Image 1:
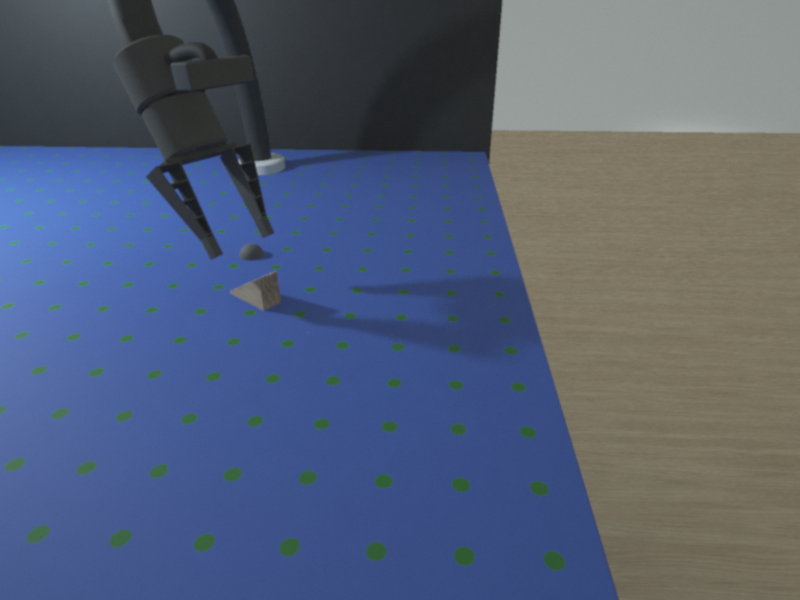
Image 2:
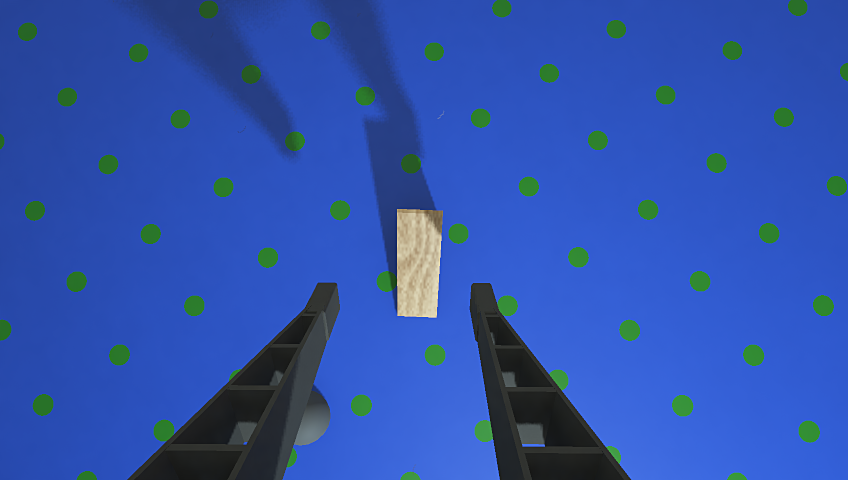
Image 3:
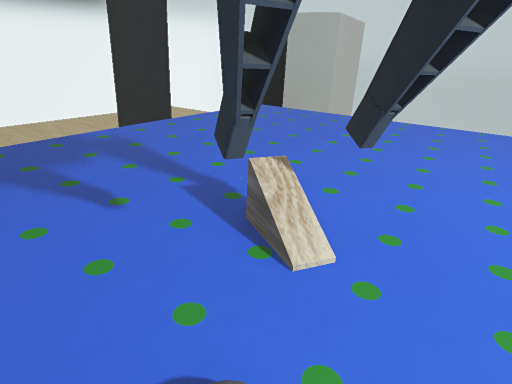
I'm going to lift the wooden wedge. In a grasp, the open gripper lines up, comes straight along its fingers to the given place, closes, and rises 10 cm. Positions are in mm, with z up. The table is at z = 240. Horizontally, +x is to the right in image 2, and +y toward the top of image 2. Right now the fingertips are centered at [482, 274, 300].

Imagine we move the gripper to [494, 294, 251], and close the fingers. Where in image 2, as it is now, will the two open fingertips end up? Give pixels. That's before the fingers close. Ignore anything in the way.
[378, 256] and [479, 257]

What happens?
It's held firmly, and lifts cleanly.

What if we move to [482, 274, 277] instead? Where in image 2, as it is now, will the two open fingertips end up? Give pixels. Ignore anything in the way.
[349, 292] and [464, 293]
